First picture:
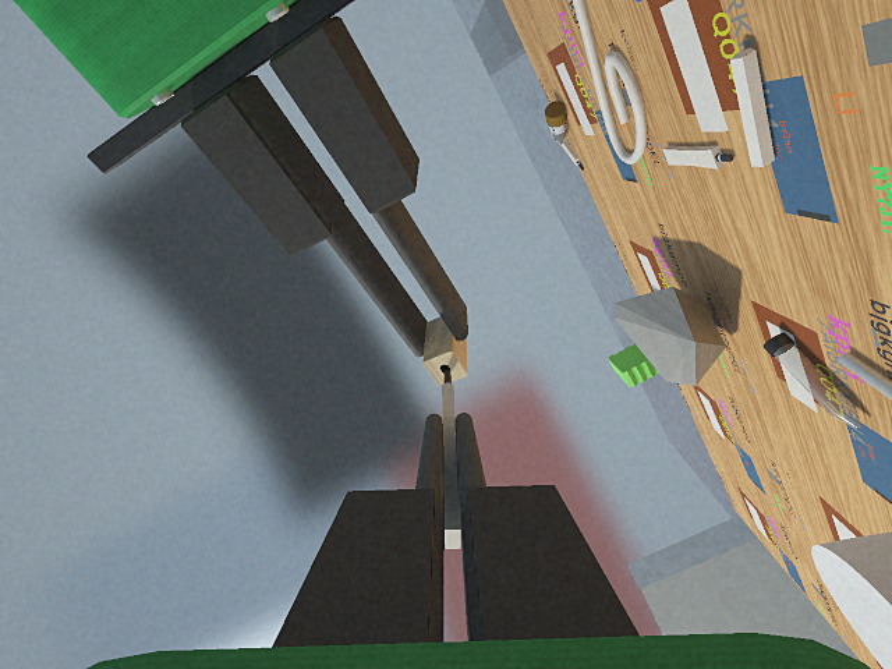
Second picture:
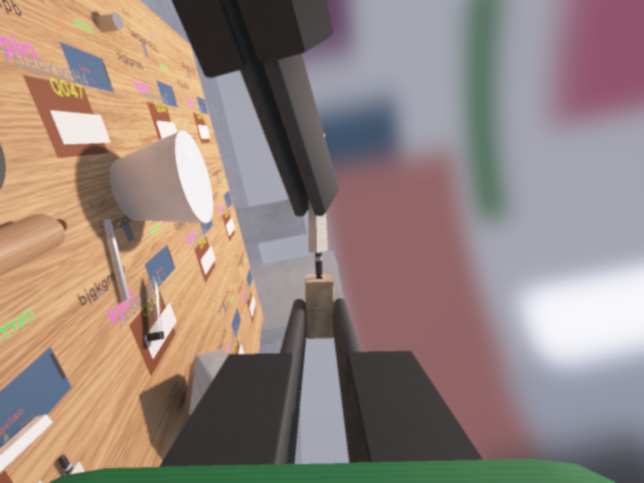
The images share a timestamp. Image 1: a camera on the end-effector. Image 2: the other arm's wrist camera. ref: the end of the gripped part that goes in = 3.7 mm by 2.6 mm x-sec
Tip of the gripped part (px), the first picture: [447, 372]
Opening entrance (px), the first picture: [445, 369]
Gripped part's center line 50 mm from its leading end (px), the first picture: [451, 504]
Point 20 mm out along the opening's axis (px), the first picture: [444, 411]
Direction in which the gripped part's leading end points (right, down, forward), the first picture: [-0.02, -0.64, 0.77]
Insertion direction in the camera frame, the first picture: [0.02, -0.60, 0.80]
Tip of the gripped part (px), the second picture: [319, 276]
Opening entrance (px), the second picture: [319, 277]
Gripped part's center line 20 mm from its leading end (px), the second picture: [317, 229]
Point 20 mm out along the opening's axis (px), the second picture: [318, 230]
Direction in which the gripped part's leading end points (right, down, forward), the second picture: [0.02, 1.00, 0.08]
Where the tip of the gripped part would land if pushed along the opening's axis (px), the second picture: [319, 277]
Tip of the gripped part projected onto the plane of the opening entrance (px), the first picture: [447, 371]

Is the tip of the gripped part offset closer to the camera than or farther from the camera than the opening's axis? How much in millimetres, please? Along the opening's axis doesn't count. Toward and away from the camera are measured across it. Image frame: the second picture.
Farther, 1.4 mm

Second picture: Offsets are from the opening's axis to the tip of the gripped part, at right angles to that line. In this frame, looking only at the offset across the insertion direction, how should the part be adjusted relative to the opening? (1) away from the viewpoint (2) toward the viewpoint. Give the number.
2

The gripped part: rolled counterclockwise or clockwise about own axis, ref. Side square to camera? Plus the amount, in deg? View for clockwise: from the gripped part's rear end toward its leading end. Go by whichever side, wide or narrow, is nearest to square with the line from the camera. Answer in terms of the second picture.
Unclear from this view: probably between 36° clockwise and 17° counterclockwise. A closer look or another angle would help.

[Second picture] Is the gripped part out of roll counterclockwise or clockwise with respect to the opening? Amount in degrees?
Can't tell exactly from this view: probably between 32° clockwise and 5° counterclockwise. A closer look or another angle would help.

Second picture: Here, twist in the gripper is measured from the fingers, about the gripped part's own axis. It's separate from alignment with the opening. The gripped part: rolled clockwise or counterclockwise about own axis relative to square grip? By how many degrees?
Hard to tell from this view: somewhere between 26° clockwise and 12° counterclockwise. A closer look or another angle would help.

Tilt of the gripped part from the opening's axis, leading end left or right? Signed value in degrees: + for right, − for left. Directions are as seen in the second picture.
1

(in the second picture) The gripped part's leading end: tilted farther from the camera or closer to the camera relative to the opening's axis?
Closer

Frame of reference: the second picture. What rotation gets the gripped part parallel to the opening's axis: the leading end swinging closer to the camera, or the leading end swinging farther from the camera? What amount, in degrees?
Farther, 4°
